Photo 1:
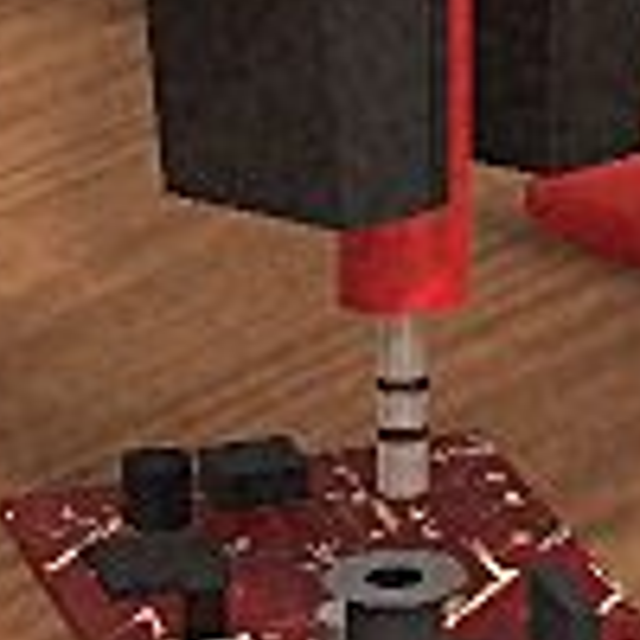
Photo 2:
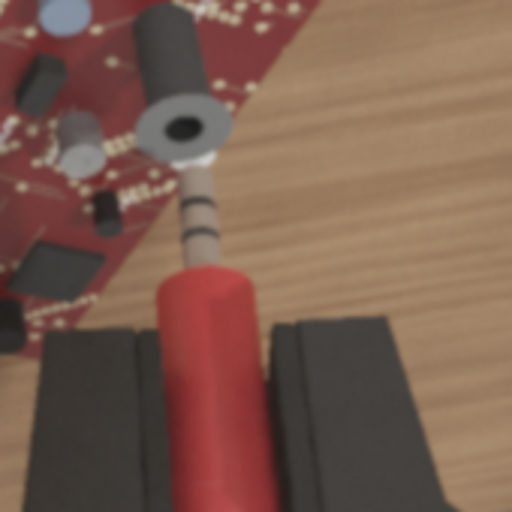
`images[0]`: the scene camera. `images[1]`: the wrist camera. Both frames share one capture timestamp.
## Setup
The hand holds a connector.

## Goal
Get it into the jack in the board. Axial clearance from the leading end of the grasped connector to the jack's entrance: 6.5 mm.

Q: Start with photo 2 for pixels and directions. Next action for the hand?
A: Tilt the connector's rear end 5° right and 3° toward the camera, pivoting on its tip. Shift the connector 0.9 mm away from the camera. Then slide it straight in.

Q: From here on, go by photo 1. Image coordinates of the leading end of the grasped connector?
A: (402, 495)

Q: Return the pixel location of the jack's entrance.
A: (394, 577)

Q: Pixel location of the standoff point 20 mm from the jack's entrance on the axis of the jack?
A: (391, 307)

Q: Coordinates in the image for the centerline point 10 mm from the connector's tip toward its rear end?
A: (402, 355)

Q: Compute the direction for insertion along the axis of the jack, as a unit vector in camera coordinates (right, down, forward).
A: [0.11, 0.88, 0.46]

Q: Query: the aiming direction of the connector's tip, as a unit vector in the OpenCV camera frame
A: [0.08, 0.92, 0.37]

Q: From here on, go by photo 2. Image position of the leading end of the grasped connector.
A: (194, 171)

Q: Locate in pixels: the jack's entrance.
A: (183, 128)

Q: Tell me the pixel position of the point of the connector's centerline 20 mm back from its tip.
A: (210, 351)

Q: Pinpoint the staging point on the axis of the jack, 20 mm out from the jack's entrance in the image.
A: (215, 289)

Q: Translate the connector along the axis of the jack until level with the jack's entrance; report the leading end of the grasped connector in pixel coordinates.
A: (184, 122)

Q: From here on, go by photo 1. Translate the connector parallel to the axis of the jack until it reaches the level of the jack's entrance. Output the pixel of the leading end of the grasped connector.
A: (403, 581)

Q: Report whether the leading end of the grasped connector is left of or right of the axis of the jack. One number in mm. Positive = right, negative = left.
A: 0.6
